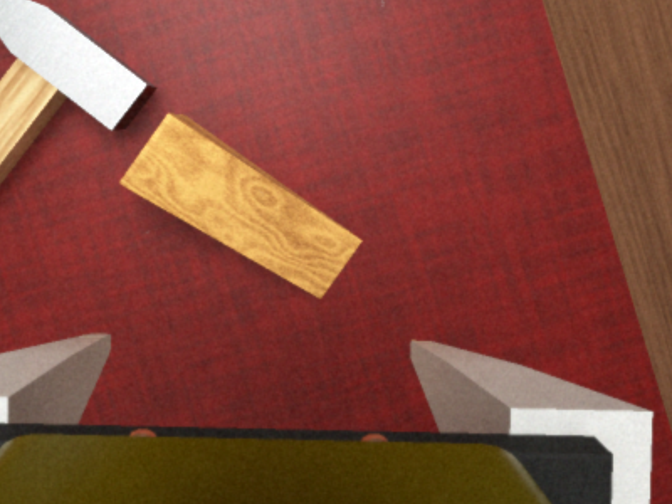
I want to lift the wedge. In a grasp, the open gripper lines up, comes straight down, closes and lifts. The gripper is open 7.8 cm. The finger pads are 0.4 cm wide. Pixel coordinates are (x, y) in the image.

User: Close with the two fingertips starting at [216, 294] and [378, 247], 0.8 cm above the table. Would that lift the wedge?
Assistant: No.
